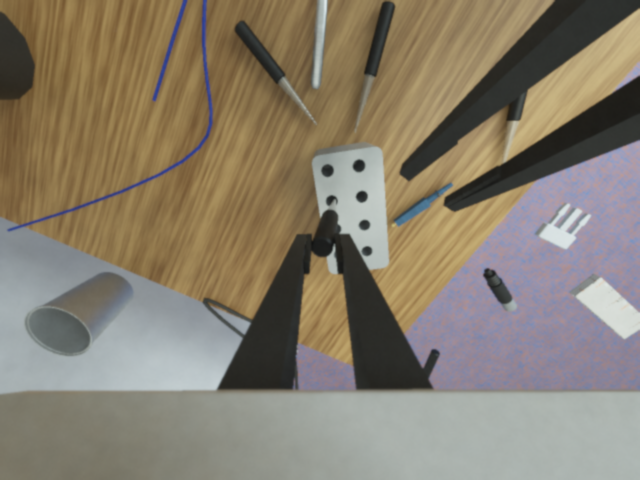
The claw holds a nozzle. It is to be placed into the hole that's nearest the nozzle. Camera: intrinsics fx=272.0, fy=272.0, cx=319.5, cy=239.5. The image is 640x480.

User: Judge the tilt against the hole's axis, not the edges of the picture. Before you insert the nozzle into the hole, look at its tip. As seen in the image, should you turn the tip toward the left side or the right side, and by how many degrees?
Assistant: The left side, 6.0 degrees
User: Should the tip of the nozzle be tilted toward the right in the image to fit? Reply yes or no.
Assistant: no
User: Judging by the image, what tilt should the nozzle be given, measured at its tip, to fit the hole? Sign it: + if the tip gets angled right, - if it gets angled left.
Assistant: -6.0°
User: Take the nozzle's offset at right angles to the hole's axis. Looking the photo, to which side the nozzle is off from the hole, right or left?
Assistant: Right
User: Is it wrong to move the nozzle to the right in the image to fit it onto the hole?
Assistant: Yes
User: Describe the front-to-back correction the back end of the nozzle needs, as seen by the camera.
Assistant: Leaning away from the camera
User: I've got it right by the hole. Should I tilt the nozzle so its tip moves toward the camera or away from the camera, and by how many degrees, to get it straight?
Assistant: Tip toward the camera, 1.8°
